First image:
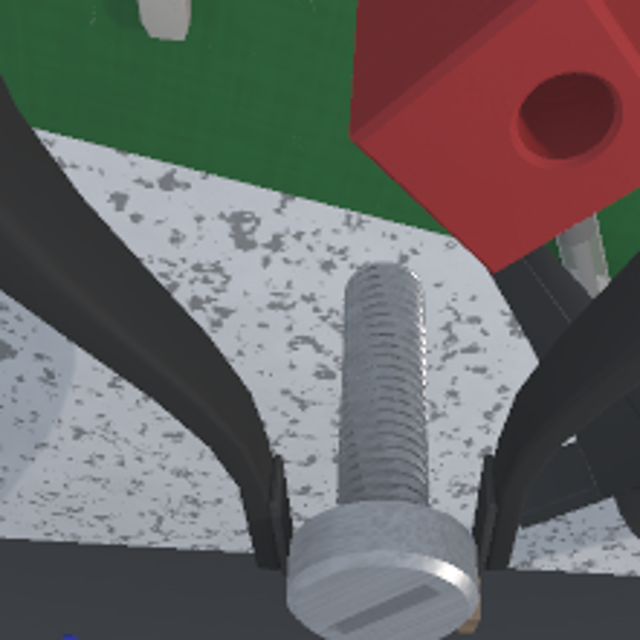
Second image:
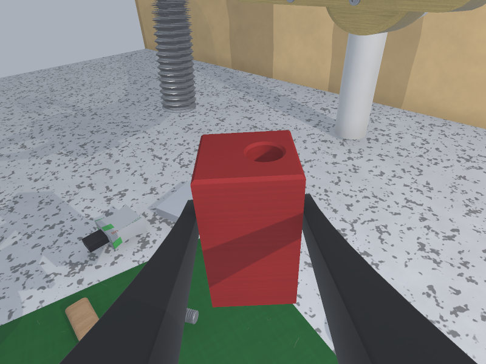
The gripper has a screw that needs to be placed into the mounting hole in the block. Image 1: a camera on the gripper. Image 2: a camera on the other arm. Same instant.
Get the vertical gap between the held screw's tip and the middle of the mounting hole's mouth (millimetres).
16.0
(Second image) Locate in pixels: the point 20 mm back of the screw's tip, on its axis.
[174, 45]
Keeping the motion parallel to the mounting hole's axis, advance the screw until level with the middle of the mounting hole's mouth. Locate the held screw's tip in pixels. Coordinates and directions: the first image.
[386, 212]
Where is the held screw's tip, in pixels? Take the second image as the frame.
[179, 107]
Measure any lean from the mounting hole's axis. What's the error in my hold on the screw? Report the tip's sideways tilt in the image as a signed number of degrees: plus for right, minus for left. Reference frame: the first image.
-2°
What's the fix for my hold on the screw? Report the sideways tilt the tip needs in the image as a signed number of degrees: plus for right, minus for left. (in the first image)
2°
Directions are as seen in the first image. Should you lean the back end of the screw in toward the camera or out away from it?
away
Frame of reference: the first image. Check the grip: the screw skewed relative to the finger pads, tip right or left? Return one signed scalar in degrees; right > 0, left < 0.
0
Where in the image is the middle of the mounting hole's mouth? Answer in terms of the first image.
[565, 123]
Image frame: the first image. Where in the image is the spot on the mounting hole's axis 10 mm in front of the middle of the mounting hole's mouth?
[570, 174]
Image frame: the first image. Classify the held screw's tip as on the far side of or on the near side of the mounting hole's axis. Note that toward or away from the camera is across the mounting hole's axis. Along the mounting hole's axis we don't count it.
far side
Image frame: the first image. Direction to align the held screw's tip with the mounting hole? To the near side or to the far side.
near side
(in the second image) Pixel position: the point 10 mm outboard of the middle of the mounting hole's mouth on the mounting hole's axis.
[264, 125]
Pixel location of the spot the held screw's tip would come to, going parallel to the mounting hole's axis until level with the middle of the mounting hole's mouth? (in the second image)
[186, 148]
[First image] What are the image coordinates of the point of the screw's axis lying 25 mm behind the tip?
[383, 422]
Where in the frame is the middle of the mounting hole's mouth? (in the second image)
[264, 151]
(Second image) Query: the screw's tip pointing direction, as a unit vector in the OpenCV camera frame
[-0.03, 0.85, 0.52]
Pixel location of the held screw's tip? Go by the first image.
[384, 292]
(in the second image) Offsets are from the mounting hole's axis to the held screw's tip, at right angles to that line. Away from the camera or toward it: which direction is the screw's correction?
Toward the camera.
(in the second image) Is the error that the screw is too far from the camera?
Yes
